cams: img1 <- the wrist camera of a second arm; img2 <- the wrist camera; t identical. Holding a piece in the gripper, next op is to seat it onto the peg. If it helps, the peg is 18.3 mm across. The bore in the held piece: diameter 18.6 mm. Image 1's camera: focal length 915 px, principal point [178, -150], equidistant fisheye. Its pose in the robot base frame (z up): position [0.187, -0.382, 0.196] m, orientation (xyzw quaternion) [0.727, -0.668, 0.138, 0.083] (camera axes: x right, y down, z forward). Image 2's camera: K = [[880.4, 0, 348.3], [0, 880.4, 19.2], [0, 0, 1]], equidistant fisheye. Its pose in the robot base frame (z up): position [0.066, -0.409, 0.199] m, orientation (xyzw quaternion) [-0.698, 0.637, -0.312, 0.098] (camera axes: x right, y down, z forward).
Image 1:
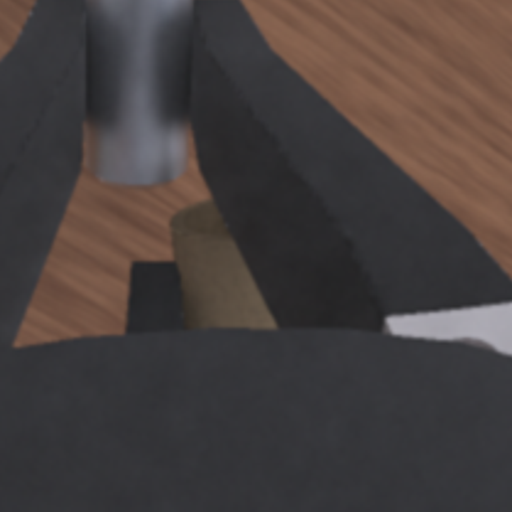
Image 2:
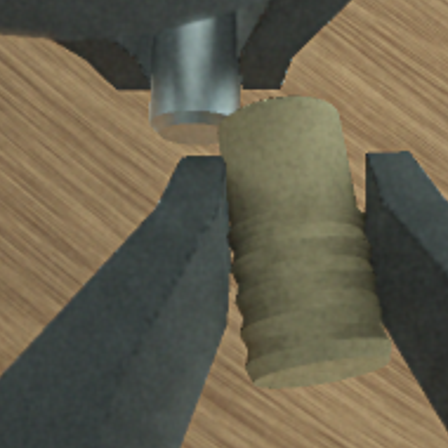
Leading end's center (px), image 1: [236, 214]
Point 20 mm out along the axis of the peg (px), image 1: [134, 268]
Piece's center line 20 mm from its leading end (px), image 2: [295, 226]
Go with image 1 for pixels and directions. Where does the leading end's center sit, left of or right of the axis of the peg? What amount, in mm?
18 mm right
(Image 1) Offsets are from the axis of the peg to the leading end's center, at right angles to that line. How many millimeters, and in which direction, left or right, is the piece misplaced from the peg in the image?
18 mm, right
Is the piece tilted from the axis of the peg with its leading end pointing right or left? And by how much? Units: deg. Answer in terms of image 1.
8° left
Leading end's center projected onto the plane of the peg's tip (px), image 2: [278, 113]
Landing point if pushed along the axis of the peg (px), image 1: [236, 203]
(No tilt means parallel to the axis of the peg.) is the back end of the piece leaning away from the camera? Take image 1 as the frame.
no
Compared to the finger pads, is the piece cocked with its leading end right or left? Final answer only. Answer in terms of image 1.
Left
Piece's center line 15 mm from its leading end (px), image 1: [244, 293]
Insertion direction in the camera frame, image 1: [0.03, -1.00, -0.07]
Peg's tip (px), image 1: [136, 173]
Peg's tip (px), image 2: [195, 134]
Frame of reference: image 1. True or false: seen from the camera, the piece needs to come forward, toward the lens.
False
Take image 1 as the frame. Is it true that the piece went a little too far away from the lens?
No
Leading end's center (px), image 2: [278, 124]
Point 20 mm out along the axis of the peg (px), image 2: [194, 233]
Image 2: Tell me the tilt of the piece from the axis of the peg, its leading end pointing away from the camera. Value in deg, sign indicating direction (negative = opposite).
+8
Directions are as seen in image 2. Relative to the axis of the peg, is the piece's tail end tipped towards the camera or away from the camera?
Towards
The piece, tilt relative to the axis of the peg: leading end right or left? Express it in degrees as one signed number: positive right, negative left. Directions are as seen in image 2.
-7
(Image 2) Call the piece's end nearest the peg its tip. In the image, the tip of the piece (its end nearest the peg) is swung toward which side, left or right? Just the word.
left
